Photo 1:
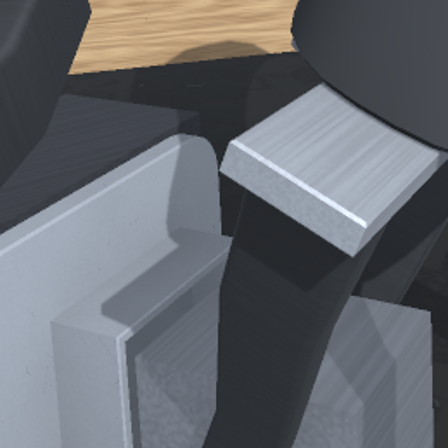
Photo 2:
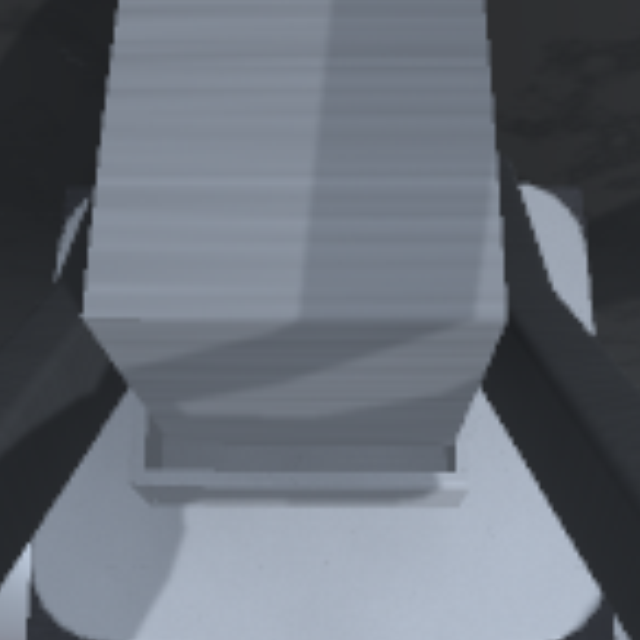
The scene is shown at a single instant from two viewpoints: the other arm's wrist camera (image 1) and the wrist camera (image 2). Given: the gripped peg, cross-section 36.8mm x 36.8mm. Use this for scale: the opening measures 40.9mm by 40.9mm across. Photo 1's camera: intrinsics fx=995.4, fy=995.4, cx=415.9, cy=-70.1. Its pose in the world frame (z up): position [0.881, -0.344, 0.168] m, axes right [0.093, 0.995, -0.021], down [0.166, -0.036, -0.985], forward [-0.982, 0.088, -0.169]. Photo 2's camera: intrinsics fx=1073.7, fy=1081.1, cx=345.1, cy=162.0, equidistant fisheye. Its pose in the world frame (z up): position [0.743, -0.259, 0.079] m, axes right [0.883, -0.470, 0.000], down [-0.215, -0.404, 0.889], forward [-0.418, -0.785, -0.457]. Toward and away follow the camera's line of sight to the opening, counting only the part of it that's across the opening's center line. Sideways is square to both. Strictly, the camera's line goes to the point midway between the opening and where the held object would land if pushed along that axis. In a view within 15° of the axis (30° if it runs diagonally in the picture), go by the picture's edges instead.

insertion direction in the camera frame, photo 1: [-0.92, -0.05, 0.38]
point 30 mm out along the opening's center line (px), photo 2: (290, 236)
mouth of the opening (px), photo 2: (301, 323)
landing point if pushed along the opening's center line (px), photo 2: (313, 316)
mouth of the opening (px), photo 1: (190, 376)
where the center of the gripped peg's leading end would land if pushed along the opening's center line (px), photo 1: (186, 384)
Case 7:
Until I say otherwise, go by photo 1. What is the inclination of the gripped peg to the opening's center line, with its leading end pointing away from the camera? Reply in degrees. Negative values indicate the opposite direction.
-0.2
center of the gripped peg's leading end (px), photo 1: (193, 386)
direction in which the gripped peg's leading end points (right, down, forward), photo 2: [0.00, 0.46, 0.89]
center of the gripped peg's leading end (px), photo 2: (313, 311)
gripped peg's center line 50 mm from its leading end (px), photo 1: (398, 440)
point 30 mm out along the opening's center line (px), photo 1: (307, 406)
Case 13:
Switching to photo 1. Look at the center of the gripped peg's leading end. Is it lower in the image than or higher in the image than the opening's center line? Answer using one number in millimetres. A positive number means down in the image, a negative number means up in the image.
+1.9
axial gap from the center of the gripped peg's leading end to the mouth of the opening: 1.9 mm
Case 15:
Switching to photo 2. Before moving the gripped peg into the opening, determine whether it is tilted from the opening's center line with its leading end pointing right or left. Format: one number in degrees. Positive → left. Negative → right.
-0.2
